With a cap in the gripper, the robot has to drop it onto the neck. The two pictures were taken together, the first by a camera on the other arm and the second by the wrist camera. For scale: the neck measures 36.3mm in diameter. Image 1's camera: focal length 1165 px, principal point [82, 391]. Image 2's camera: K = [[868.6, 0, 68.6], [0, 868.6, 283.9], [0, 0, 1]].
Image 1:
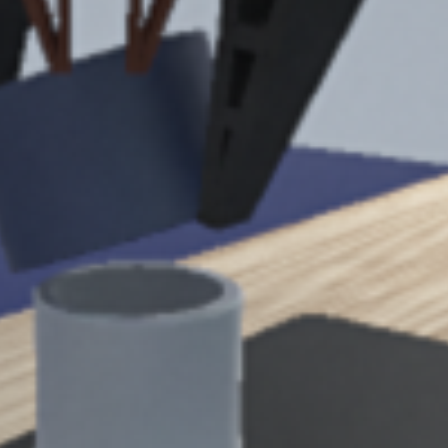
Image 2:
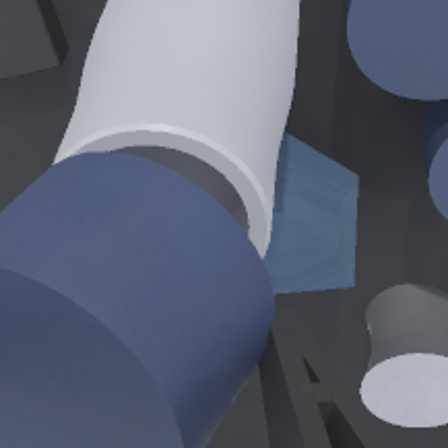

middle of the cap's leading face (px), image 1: [130, 235]
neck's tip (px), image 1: [137, 288]
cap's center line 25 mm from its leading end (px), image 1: [87, 89]
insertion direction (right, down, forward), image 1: [0.02, 0.93, 0.37]
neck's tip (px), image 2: [152, 226]
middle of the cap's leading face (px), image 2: [142, 275]
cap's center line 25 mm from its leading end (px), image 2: [50, 383]
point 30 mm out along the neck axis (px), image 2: [119, 365]
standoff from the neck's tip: 9.6 mm
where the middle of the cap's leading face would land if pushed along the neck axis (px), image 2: [151, 235]
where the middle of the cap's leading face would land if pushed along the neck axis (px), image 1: [130, 291]
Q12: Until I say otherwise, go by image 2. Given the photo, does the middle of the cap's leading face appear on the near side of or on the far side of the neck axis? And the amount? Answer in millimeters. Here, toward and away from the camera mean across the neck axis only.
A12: far side, 1.9 mm
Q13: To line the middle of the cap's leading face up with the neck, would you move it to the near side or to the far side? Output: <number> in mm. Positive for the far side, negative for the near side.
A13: -1.9
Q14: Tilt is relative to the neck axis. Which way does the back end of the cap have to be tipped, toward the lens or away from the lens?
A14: Toward the lens
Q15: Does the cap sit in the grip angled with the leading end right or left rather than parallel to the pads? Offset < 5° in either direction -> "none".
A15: right
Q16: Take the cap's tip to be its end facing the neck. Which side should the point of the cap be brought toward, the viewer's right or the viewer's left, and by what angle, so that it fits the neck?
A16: The viewer's left, 20°
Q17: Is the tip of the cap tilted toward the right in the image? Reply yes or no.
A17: yes
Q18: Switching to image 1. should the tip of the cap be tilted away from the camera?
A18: yes
